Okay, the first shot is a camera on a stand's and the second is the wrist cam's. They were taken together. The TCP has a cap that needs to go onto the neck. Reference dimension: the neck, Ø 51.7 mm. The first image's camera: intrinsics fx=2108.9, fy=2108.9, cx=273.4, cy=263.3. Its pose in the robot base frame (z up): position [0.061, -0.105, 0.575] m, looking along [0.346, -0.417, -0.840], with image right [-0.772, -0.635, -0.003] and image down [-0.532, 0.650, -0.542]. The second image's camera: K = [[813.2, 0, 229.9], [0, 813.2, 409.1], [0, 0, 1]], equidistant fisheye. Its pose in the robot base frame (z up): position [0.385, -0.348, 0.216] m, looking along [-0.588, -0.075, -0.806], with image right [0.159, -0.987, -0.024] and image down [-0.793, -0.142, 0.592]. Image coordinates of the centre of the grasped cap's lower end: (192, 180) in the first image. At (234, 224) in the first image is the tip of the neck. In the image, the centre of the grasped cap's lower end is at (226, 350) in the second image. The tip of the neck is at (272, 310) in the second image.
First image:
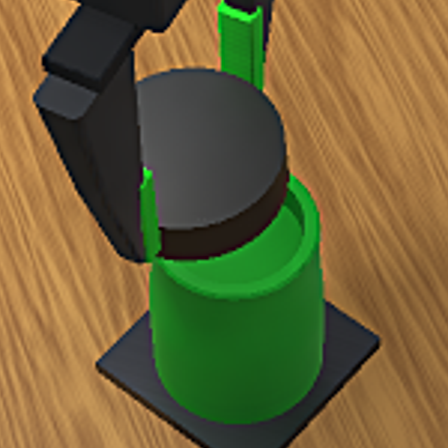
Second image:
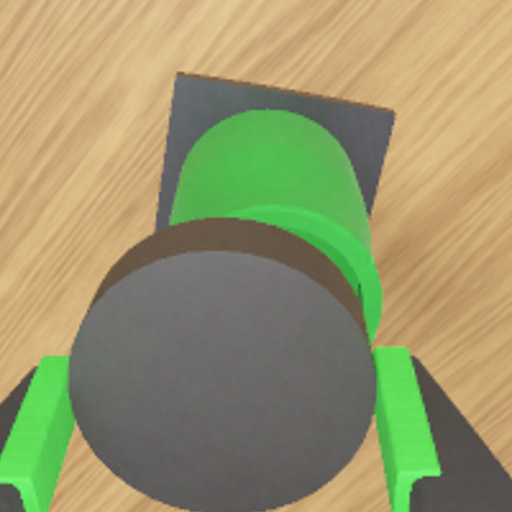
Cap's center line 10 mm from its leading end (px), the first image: (189, 159)
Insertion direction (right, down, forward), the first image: [0.00, 0.54, 0.84]
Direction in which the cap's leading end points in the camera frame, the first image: [0.07, 0.54, 0.84]
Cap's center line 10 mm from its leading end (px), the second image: (222, 377)
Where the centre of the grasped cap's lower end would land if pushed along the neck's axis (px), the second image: (229, 281)
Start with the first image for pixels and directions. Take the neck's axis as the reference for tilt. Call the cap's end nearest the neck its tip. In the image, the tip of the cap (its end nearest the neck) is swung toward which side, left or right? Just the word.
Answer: right
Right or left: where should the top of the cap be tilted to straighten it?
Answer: right
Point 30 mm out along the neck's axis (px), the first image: (232, 166)
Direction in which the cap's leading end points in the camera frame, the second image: [0.06, -0.54, 0.84]
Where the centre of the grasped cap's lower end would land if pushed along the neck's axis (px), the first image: (196, 237)
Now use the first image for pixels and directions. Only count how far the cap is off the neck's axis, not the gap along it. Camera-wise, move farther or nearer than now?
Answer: Farther
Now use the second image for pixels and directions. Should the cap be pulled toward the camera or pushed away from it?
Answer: pushed
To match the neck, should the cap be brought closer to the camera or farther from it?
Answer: Farther
